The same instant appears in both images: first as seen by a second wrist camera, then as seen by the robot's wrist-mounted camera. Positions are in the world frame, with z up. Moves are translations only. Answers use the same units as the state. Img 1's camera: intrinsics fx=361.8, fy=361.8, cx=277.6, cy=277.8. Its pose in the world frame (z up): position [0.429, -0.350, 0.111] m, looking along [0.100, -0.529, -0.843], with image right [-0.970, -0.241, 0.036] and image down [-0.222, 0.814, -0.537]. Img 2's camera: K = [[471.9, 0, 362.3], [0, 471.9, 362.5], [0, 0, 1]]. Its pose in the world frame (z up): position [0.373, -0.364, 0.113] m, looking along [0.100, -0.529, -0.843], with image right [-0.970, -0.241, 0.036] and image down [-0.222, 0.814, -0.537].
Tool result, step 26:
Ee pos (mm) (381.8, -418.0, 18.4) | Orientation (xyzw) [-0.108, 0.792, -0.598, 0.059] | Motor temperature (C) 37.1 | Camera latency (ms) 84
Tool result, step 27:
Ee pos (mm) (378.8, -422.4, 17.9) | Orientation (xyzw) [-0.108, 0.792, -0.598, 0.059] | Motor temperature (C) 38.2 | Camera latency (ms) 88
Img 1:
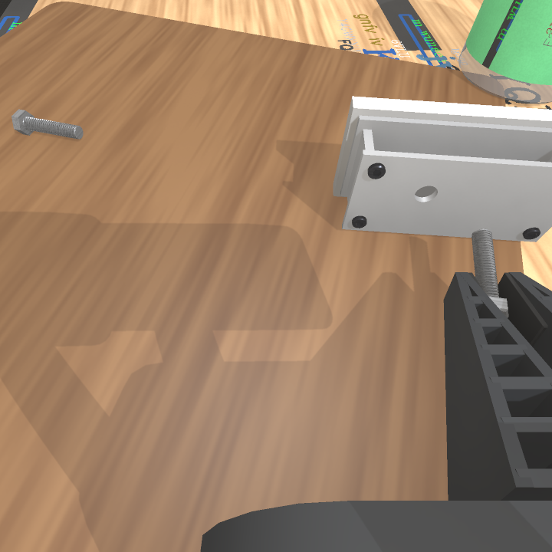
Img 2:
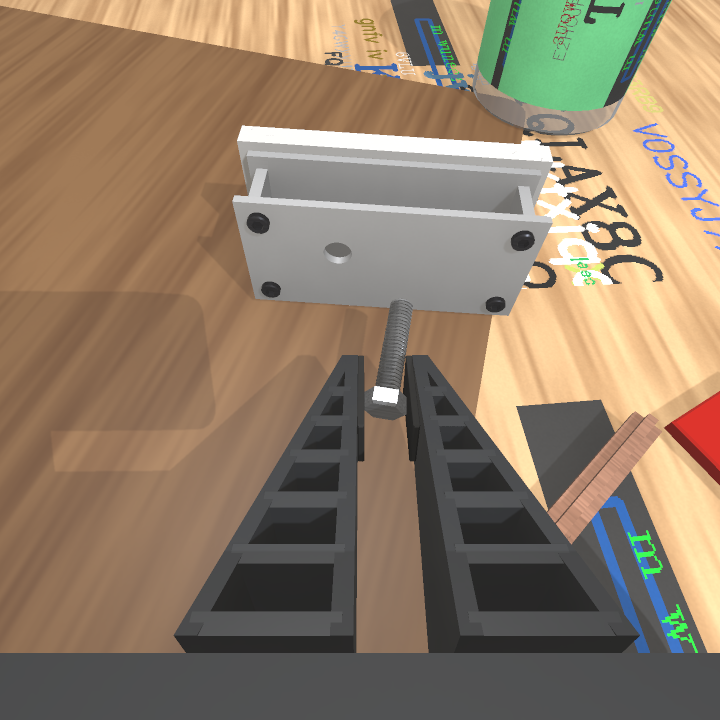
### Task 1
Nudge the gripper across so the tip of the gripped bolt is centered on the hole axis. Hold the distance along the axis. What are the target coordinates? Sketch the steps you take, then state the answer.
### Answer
Now at (378.8, -422.4, 17.9)
Move by (17.1, 3.2, 3.2)
x: 378.8 + 17.1 = 395.9
y: -422.4 + 3.2 = -419.2
z: 17.9 + 3.2 = 21.1
Answer: (395.9, -419.2, 21.1)
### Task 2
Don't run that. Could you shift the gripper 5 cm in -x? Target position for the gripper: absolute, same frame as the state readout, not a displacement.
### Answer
(328.8, -422.4, 17.9)
